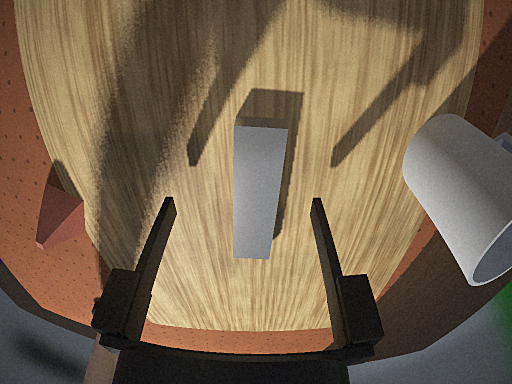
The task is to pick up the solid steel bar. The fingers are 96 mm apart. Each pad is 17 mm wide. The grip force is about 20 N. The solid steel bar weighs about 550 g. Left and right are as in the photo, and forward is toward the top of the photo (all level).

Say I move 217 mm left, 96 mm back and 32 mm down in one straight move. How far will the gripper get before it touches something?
About 46 mm
